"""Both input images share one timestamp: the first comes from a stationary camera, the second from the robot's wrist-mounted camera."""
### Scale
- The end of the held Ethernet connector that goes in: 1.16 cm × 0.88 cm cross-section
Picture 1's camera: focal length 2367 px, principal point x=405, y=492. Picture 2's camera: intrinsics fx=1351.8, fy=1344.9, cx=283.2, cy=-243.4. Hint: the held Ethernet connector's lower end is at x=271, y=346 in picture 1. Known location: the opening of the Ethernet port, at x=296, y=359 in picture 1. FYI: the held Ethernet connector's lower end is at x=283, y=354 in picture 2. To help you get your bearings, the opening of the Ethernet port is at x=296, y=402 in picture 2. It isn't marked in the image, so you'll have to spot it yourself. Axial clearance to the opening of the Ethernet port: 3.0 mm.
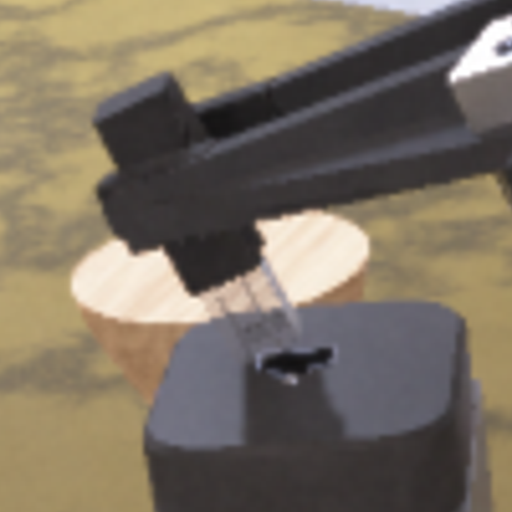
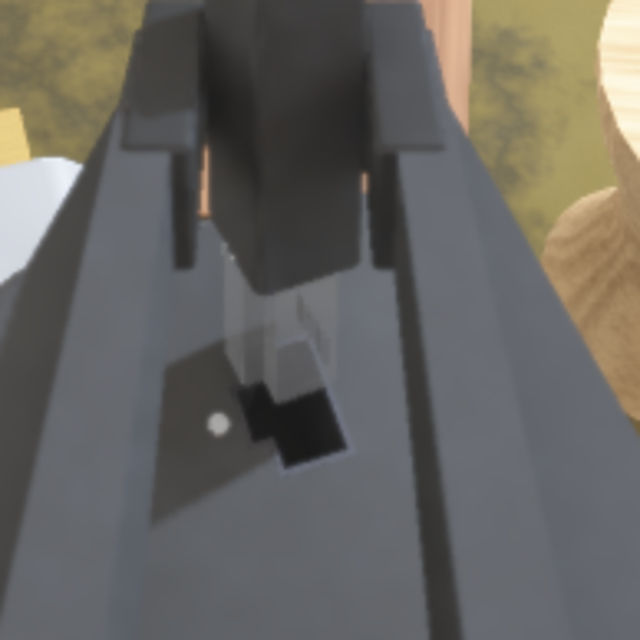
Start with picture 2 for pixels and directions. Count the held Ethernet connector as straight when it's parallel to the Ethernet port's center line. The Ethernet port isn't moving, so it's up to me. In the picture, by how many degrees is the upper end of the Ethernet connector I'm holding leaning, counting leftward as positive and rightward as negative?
12.9°

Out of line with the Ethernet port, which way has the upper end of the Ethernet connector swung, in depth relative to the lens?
Away from the lens

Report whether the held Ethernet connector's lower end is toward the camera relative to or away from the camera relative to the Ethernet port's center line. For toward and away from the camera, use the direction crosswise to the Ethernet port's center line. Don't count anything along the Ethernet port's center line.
Away

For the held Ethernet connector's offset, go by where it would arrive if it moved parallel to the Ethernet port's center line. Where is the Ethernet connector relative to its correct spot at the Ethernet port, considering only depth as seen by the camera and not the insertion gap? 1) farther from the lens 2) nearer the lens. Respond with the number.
1

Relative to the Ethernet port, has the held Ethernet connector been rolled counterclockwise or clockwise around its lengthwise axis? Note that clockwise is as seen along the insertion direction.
Counterclockwise

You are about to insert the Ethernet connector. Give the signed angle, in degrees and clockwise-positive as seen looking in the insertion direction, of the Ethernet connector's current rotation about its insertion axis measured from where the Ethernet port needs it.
-3.1°
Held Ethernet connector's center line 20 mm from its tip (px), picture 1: x=214, y=245
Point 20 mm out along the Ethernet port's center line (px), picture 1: x=281, y=248
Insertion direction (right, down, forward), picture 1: [0.10, 0.88, 0.46]
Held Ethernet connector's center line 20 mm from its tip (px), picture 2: x=283, y=200
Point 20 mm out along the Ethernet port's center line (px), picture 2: x=327, y=306
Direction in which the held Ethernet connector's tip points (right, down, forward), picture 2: [0.00, 0.93, 0.37]
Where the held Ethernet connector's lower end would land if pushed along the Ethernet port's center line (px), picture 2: x=279, y=367
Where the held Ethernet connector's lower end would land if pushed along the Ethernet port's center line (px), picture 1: x=273, y=362

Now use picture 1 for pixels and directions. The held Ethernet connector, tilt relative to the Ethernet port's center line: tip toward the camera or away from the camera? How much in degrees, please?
Toward, 2.2°

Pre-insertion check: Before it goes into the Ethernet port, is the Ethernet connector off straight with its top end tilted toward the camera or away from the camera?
Its top end is tilted 2.2° away from the camera.
